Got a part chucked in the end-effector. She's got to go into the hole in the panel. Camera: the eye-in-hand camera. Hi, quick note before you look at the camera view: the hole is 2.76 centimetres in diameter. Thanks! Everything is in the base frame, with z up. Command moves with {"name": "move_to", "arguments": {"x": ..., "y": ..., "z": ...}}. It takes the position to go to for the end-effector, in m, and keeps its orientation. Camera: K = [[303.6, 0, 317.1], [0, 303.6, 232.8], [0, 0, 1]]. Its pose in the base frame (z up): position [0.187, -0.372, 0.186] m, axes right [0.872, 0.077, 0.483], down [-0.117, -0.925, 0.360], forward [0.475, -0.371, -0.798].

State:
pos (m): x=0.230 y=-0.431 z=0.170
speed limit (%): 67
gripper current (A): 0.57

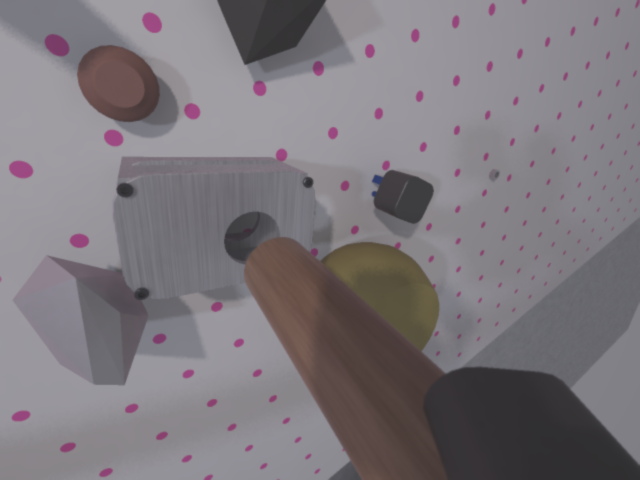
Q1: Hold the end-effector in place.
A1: {"name": "move_to", "arguments": {"x": 0.230, "y": -0.431, "z": 0.170}}
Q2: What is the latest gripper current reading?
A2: 0.57 A
